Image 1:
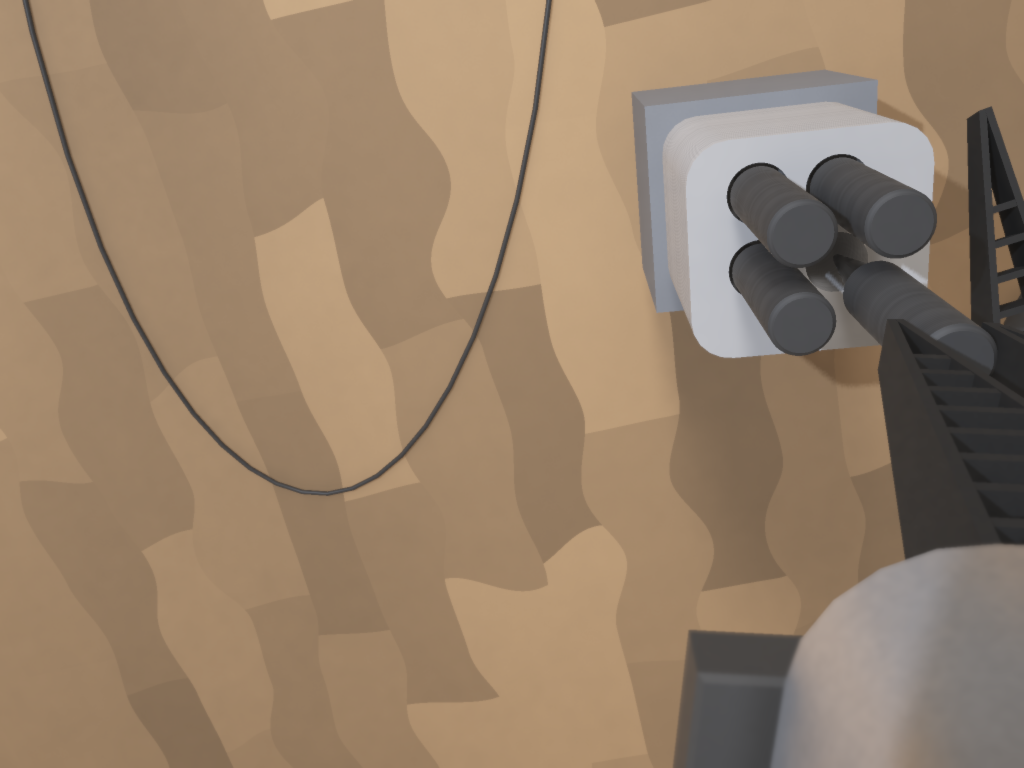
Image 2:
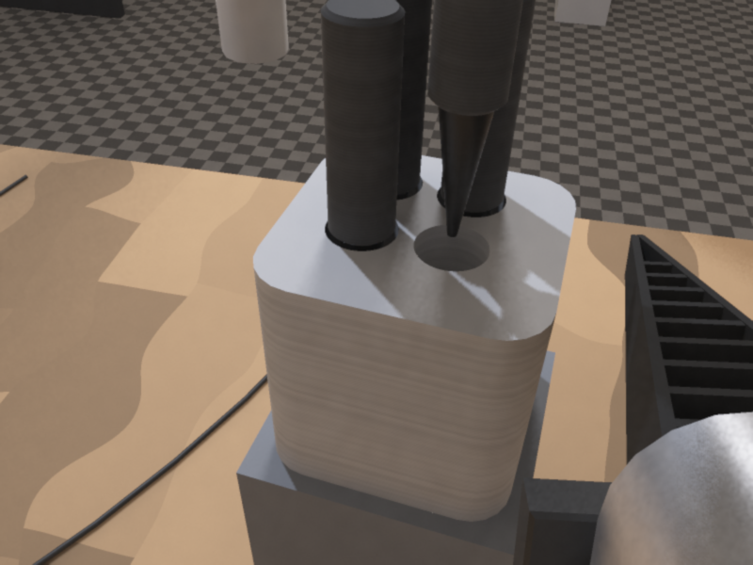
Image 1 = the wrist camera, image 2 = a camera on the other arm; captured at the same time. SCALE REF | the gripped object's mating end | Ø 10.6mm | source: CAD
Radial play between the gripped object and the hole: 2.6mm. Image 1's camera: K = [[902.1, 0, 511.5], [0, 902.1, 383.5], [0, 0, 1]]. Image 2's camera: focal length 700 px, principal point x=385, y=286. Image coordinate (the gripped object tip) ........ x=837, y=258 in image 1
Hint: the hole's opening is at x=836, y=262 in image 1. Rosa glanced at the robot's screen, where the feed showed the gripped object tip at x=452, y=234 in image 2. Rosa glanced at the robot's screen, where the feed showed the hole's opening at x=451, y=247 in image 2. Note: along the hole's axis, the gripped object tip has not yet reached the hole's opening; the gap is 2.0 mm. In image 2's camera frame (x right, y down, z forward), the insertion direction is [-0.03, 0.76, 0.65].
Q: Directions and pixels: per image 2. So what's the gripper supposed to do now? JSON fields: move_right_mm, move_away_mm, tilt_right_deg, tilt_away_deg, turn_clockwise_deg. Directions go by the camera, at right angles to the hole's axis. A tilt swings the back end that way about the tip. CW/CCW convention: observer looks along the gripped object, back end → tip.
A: {"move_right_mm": 0.2, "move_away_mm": -1.7, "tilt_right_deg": 0, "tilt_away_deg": 0, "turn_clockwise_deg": 0}
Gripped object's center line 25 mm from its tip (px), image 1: x=867, y=284
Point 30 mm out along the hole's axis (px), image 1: x=873, y=295
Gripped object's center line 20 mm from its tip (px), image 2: x=461, y=148
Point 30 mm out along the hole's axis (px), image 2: x=466, y=113
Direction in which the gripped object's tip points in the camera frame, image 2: [-0.03, 0.76, 0.65]
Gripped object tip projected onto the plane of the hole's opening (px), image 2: x=451, y=242
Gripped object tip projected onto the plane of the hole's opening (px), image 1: x=834, y=256
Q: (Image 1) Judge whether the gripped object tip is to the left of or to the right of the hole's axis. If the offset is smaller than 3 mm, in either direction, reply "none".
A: none
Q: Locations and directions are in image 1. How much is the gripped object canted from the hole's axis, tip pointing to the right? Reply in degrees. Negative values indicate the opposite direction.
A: 0
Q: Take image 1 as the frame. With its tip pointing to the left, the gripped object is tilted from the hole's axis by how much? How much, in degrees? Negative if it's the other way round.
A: 0
